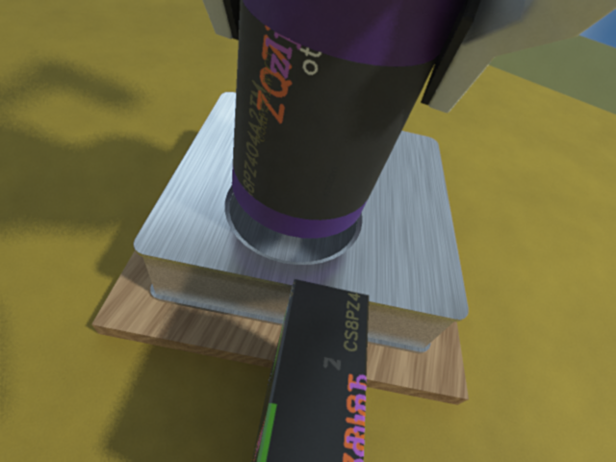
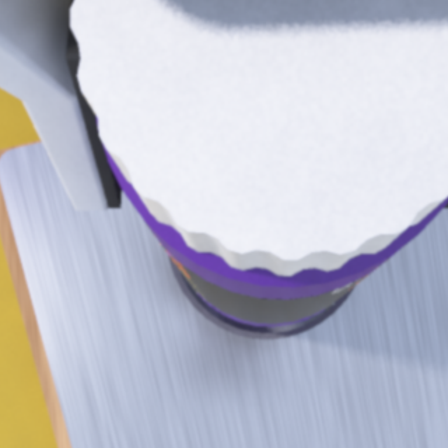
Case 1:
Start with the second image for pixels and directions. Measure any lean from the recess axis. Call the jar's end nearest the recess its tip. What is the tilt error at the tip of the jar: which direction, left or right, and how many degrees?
Right, 2°
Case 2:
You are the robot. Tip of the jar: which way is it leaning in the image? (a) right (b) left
a
